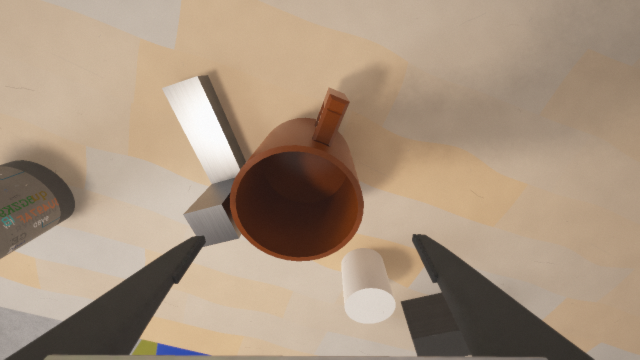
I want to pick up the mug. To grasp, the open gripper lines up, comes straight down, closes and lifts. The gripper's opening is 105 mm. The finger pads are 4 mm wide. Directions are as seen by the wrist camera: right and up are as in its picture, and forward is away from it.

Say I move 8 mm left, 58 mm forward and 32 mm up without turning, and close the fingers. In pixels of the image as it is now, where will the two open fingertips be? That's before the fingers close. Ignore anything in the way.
(230, 178) and (372, 176)

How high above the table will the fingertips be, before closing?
38 mm

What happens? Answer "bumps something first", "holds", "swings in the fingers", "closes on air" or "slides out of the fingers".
holds
